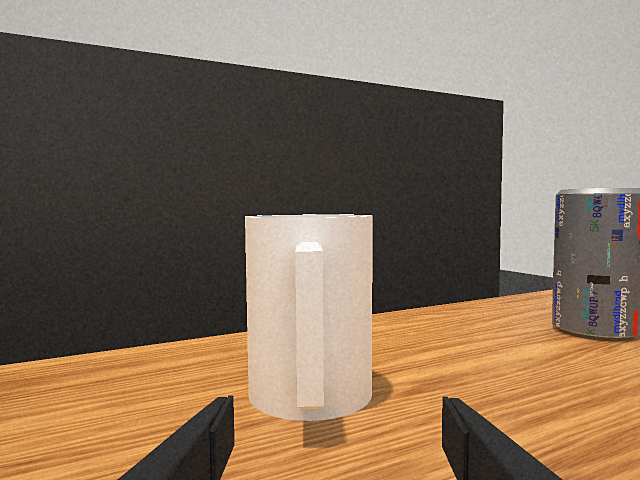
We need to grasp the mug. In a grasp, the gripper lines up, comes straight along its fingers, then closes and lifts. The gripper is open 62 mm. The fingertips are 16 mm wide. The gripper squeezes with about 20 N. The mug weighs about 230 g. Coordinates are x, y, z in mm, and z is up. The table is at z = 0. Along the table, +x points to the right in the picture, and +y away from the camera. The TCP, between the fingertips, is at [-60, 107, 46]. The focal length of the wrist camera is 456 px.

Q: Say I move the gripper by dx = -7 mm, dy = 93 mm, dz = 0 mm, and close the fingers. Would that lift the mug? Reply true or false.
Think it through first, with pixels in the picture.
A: Open fingertips: [254, 334] and [378, 334]
Their height above the table: 46 mm
Way in: clear.
The fingers overlap it by 26 mm from their tips.
Width at the pads: 11 mm
Once gripped, the pads press on it head-on.
Weight: about 230 g
Center of mass: [309, 318]
The pads can hold that.
Answer: true

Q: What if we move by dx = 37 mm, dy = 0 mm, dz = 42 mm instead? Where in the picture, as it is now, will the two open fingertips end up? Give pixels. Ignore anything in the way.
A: [357, 281] and [571, 280]

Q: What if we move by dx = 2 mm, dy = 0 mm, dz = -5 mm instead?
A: [240, 436] and [447, 438]

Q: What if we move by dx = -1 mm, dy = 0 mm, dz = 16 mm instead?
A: [230, 367] and [440, 367]

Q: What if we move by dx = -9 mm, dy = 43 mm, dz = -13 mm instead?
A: [232, 400] and [389, 400]

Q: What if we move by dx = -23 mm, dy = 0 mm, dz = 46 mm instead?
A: [151, 267] and [363, 266]

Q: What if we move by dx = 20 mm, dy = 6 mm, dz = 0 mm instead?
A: [300, 410] and [499, 411]

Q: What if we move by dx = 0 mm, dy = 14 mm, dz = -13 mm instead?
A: [243, 438] and [429, 439]
